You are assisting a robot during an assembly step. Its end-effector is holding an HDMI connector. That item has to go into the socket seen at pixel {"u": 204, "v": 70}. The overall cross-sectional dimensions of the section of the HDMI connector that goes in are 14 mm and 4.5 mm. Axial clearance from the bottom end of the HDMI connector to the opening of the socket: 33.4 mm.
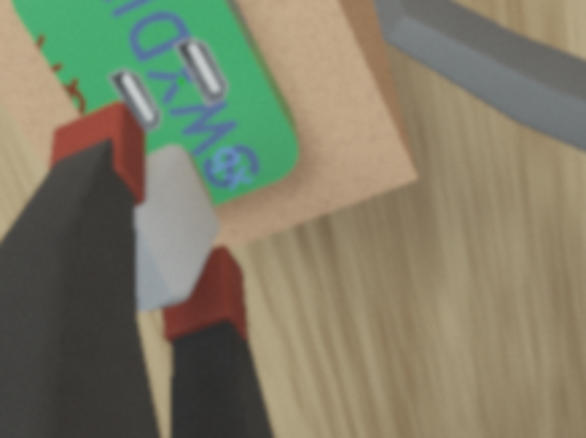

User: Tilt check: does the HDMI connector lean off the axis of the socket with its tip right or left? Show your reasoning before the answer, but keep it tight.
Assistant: Tip at (191, 180)
30 mm back along its center line: (156, 233)
If it were straight, that would be at (180, 279)
The difference has a component of 28.6 px left
At about 6.36 px/mm, that's 28.6 / 6.36 = 4.5 mm
Its rear end leans asin(4.5 / 30) = 9° that way, so its tip points right
Answer: right

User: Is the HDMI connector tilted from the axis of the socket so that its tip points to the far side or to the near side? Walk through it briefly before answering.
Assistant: Tip at (191, 180)
30 mm back along its center line: (156, 233)
If it were straight, that would be at (180, 279)
The difference has a component of 37.6 px to the near side
At about 5.14 px/mm, that's 37.6 / 5.14 = 7.3 mm
Its rear end leans asin(7.3 / 30) = 14° that way, so its tip points to the far side
Answer: far side

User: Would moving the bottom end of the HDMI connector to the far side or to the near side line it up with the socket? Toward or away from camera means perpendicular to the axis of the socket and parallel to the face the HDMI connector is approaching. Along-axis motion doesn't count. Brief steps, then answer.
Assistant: Tip at (191, 180), socket at (204, 70)
Gap along the axis ≈ 33.4 mm
Pushed straight in, it lands at (201, 98)
Its miss has a component of 28.8 px to the far side
Scale that way ≈ 4.32 px/mm
Offset = 28.8 / 4.32 = 6.7 mm
Answer: near side

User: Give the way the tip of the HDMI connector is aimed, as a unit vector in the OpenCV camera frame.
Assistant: [0.23, -0.32, 0.92]

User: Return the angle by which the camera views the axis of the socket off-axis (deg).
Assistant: 25
